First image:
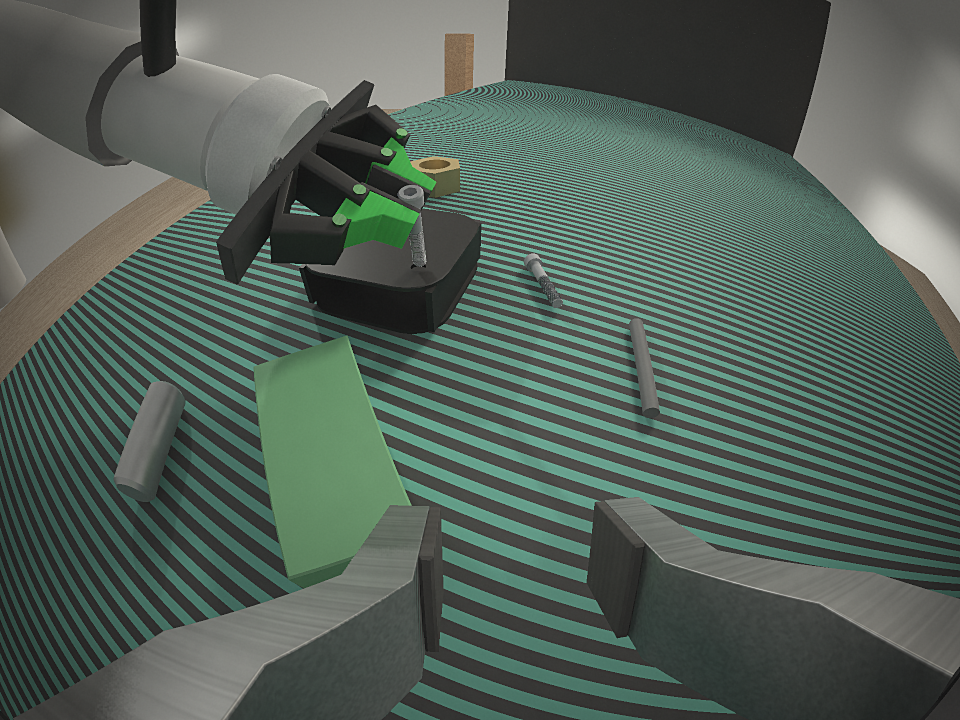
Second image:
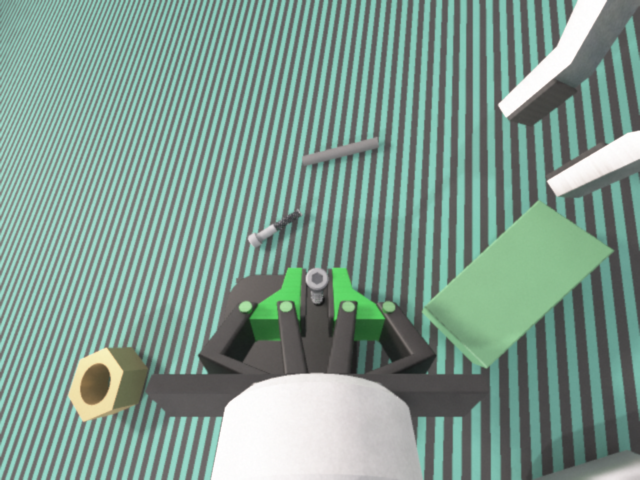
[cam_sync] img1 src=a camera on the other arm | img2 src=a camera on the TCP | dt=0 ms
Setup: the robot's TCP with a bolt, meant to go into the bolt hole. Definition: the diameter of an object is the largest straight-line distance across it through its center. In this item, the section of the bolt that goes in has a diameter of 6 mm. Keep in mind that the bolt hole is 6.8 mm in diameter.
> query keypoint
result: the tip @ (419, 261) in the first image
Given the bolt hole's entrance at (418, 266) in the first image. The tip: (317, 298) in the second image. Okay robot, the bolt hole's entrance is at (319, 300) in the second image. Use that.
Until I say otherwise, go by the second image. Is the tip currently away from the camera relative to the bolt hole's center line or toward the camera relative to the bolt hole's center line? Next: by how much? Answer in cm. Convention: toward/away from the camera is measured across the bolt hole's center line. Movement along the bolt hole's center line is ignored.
0.06 cm away
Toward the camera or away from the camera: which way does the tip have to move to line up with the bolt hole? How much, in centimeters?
0.06 cm toward
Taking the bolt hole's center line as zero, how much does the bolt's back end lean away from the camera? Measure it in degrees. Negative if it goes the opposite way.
-13
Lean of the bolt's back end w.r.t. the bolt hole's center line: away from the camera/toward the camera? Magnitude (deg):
13 deg toward
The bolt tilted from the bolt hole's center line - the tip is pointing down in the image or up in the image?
Down
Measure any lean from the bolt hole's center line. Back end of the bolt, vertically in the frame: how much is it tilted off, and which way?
11°, up
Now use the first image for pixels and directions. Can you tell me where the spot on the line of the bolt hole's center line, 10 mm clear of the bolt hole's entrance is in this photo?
(416, 247)
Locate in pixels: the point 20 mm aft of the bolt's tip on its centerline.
(415, 229)
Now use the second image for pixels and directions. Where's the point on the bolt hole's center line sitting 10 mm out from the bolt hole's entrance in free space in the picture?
(313, 297)
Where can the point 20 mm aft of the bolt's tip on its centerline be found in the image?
(317, 289)
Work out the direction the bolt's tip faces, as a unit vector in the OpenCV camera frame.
[0.00, 0.37, 0.93]
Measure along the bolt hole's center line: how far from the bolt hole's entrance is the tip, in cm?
0.25 cm
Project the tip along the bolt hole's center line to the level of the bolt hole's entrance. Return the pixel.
(318, 298)
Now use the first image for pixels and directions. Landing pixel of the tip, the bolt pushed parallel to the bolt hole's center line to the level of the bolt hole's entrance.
(420, 266)
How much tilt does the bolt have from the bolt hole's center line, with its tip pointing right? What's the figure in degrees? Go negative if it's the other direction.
+3
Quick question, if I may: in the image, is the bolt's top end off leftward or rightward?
It is off 3° leftward.
